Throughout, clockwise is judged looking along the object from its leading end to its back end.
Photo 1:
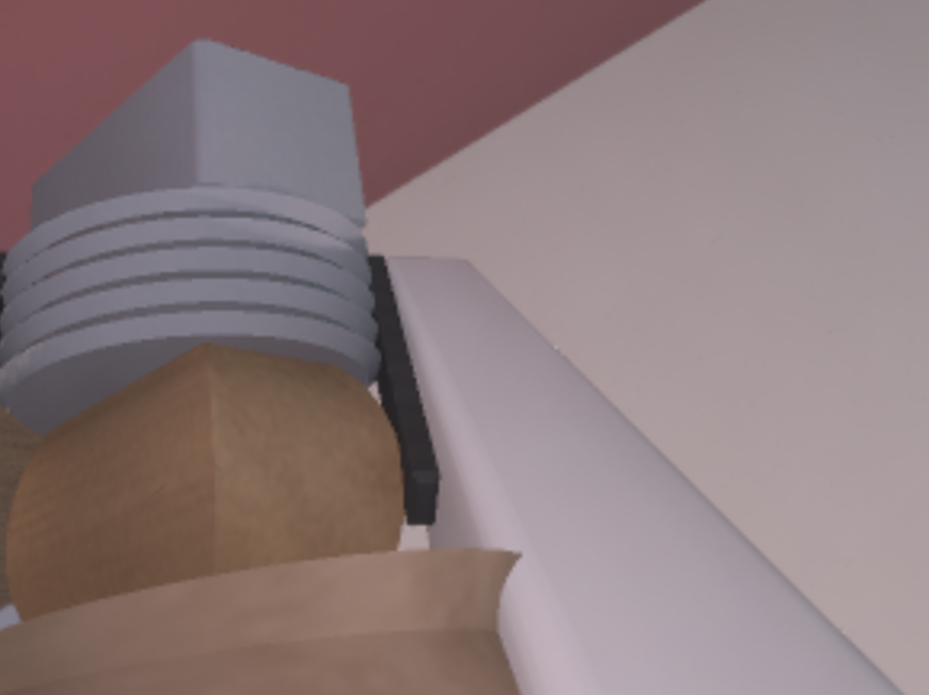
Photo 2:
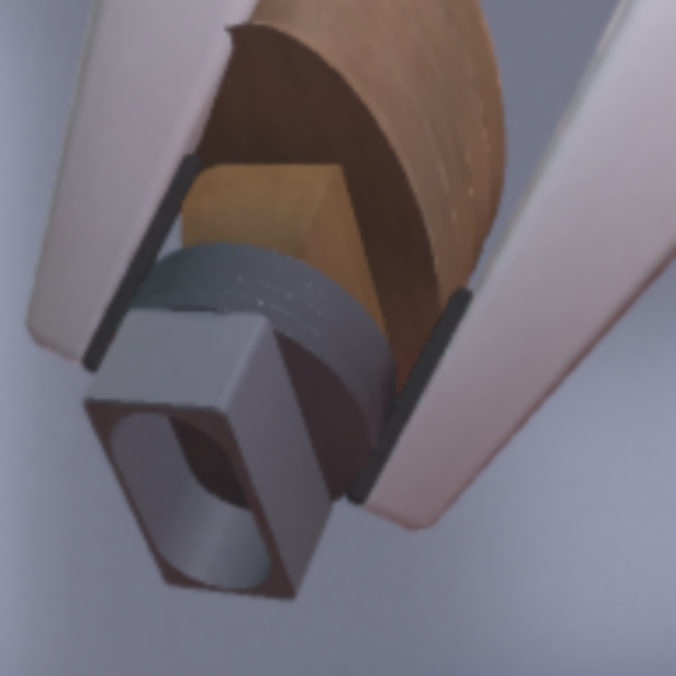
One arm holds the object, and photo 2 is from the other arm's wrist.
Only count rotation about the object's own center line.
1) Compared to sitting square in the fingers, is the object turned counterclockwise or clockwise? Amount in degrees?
Counterclockwise, 32°
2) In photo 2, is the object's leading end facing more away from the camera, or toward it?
Toward
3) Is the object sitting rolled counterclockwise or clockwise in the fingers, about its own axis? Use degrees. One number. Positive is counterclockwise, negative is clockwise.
32
